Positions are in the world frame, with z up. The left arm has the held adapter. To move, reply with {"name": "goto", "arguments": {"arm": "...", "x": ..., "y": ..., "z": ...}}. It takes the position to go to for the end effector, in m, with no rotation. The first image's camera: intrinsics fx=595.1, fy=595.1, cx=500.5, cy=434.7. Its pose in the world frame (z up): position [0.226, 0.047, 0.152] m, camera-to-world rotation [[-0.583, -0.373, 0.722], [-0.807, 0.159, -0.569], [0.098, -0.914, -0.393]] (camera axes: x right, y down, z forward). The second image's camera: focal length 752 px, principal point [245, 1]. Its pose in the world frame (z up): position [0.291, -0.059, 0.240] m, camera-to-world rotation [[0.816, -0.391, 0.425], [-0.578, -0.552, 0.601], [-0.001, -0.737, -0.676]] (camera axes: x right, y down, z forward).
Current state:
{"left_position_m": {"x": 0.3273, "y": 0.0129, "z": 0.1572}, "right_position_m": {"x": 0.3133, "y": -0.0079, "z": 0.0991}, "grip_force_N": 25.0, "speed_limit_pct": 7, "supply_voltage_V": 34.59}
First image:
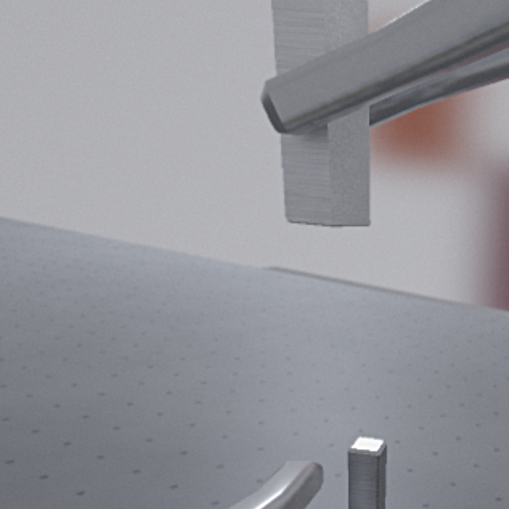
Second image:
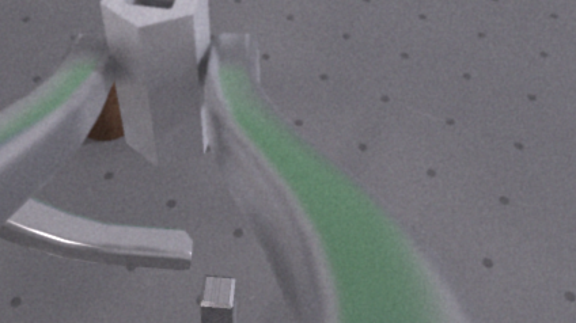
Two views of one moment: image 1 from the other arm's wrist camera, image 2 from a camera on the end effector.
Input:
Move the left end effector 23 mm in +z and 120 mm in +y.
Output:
{"name": "goto", "arguments": {"arm": "left", "x": 0.3273, "y": 0.1329, "z": 0.1802}}
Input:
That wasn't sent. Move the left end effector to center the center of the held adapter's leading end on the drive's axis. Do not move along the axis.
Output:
{"name": "goto", "arguments": {"arm": "left", "x": 0.3294, "y": 0.0045, "z": 0.1572}}
